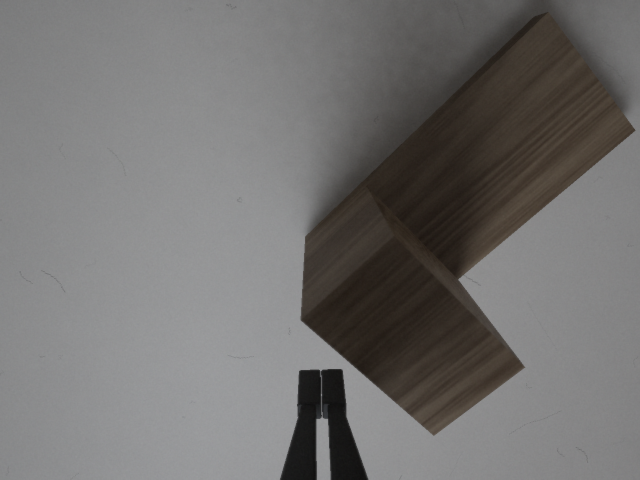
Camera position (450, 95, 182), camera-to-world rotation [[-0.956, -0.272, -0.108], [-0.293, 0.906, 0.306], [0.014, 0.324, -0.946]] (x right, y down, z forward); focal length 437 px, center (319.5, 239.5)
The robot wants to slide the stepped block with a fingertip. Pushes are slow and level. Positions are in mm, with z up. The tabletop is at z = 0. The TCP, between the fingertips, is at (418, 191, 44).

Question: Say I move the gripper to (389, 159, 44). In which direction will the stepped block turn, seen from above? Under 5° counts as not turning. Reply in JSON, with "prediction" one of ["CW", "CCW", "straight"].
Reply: {"prediction": "CCW"}
